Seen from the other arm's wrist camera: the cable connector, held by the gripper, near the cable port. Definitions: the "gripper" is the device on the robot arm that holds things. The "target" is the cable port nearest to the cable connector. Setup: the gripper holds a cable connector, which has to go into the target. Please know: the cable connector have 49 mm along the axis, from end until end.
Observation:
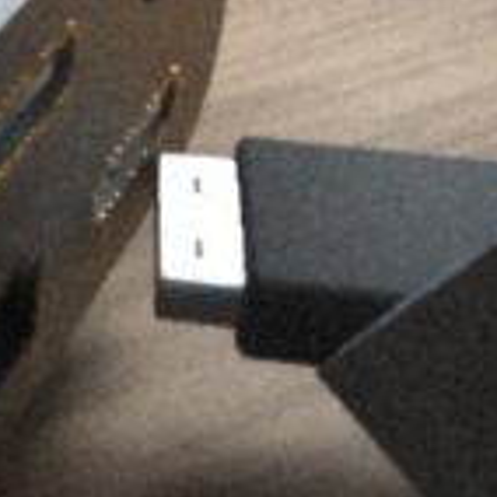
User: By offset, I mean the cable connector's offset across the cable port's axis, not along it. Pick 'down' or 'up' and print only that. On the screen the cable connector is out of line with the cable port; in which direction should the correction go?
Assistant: up

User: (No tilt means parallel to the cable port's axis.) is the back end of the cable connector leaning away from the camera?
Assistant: yes

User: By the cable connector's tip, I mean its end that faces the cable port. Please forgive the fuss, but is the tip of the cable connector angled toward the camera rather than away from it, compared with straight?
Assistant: Yes

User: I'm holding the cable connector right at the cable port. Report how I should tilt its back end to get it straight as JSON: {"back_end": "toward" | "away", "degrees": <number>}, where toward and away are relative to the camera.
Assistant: {"back_end": "toward", "degrees": 16}

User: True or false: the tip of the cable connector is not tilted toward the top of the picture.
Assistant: True

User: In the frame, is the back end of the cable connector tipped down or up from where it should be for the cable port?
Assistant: up
